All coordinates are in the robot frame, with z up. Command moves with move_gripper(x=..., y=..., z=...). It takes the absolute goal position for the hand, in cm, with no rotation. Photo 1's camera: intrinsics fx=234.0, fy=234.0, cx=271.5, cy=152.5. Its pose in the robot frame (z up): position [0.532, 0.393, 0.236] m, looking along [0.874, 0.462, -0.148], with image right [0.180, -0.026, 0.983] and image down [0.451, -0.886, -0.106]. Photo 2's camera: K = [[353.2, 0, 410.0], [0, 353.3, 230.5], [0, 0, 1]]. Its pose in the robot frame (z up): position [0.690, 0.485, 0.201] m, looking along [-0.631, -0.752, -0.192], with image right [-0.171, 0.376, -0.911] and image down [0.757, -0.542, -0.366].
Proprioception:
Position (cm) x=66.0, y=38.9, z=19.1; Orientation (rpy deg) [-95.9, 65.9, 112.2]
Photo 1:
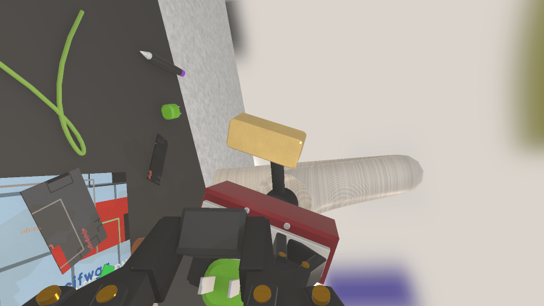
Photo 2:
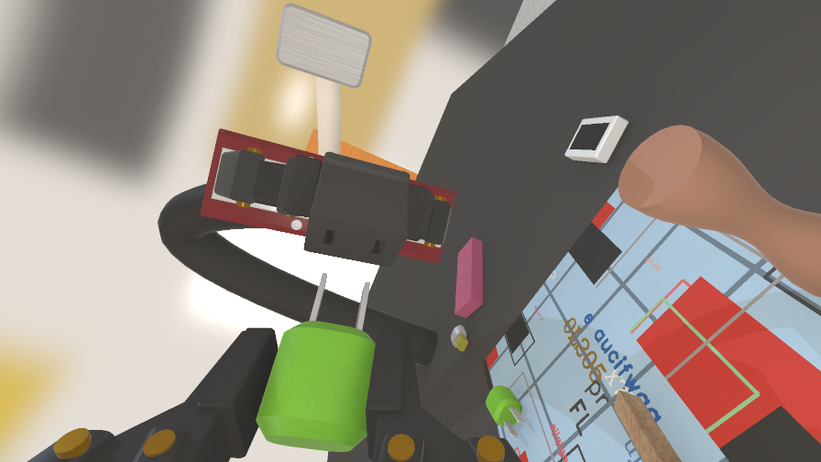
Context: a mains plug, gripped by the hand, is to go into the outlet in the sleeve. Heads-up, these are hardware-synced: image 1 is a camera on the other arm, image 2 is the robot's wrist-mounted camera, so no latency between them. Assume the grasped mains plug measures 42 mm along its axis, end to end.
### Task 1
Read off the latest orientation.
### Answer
[-95.9, 65.9, 112.2]
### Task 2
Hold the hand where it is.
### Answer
move_gripper(x=66.0, y=38.9, z=19.1)
